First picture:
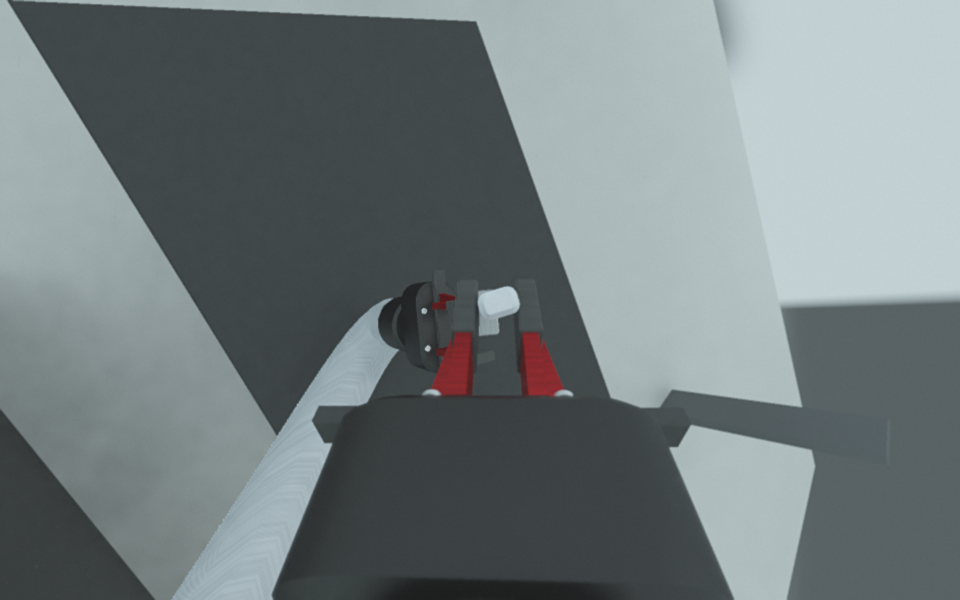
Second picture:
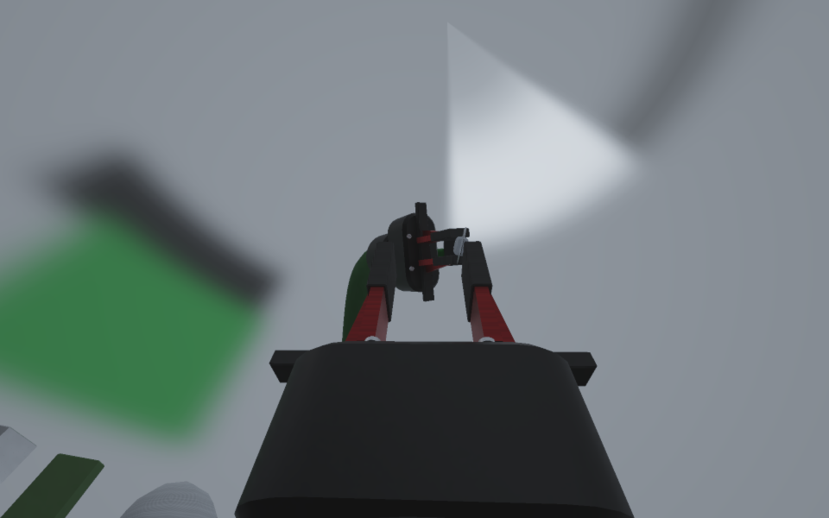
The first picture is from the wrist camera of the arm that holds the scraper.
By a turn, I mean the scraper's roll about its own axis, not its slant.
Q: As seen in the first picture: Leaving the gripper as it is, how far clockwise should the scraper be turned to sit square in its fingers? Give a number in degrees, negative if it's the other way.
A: +17
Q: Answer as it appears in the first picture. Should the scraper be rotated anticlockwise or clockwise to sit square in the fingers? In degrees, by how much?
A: clockwise, 17 deg
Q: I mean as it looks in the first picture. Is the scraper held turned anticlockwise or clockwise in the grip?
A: anticlockwise
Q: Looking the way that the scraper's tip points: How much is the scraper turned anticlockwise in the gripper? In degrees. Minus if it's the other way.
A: +17
